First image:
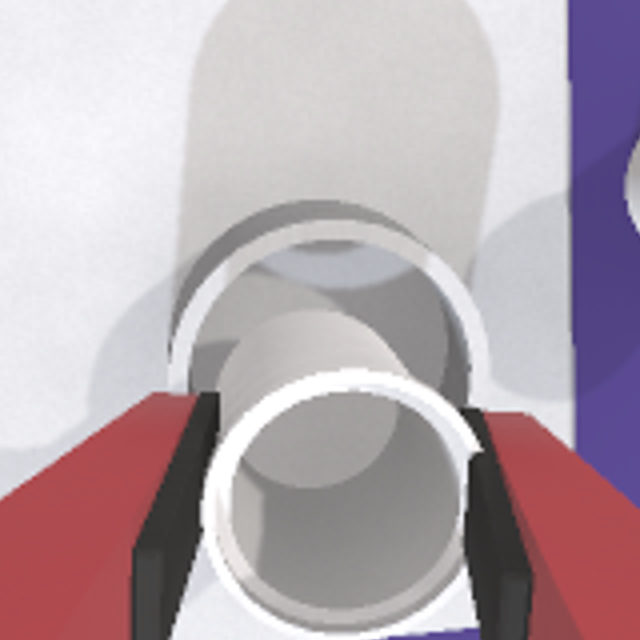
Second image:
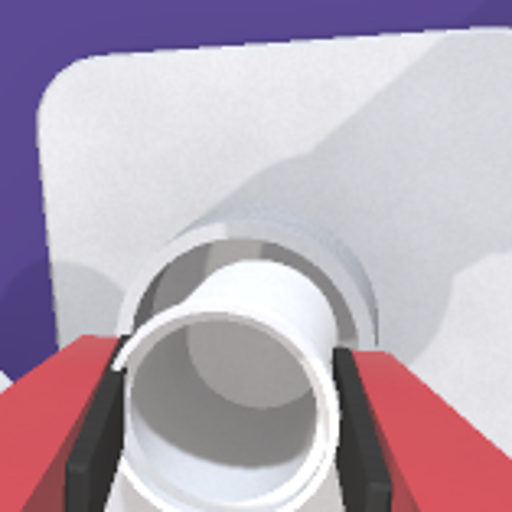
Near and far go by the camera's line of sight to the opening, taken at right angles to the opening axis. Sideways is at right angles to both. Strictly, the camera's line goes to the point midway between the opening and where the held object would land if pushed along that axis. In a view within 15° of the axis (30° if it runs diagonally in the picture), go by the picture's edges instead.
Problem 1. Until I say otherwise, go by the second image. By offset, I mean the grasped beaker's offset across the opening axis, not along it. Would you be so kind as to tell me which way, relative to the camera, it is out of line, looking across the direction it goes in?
Toward the camera
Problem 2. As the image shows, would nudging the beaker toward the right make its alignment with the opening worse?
Yes
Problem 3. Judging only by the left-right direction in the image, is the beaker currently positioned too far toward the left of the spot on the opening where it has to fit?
No
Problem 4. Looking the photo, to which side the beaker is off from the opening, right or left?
Right
